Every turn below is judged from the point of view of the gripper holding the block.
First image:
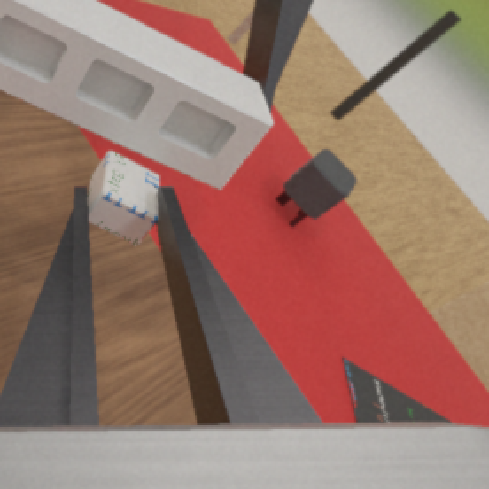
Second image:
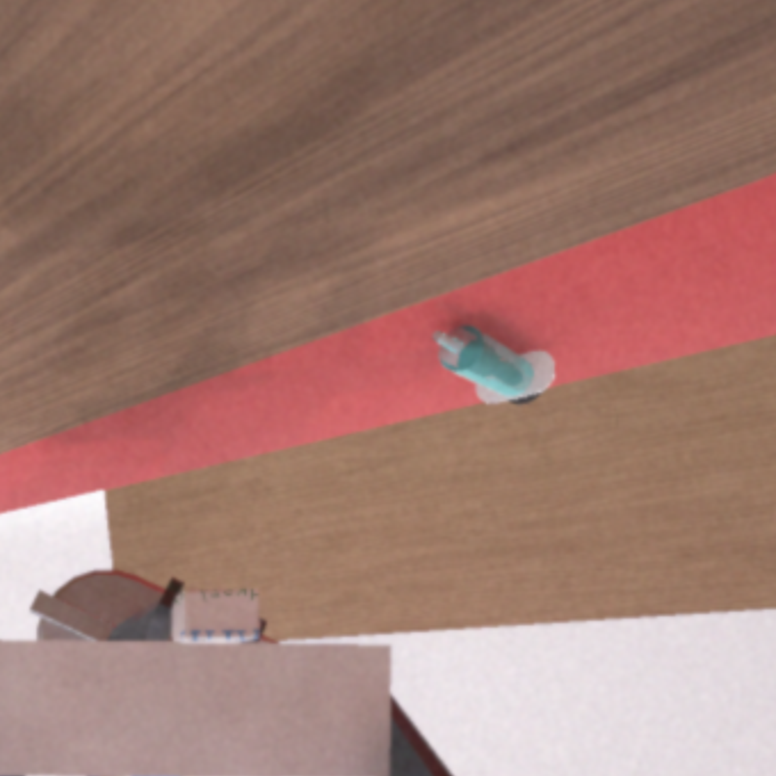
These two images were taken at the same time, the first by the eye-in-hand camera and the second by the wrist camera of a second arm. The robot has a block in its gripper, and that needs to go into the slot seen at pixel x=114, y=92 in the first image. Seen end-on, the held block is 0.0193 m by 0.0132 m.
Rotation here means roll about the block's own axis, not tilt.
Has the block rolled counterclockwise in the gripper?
no
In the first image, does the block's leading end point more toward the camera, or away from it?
away
